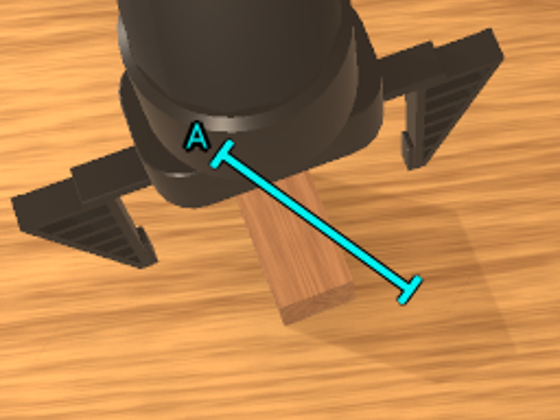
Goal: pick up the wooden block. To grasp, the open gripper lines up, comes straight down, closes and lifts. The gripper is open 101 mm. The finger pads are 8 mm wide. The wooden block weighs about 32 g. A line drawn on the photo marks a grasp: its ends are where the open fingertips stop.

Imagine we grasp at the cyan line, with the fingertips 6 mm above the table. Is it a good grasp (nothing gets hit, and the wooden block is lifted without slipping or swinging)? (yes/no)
no
